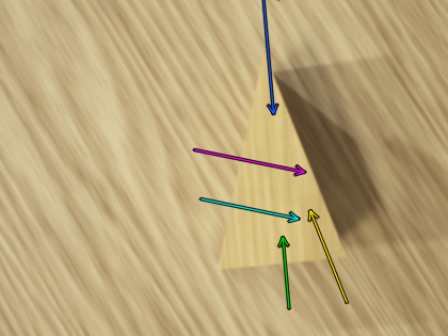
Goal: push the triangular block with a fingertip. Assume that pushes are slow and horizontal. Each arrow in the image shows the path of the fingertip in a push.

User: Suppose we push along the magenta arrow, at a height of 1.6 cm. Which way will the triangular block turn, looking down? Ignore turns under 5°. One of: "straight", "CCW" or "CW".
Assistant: CW
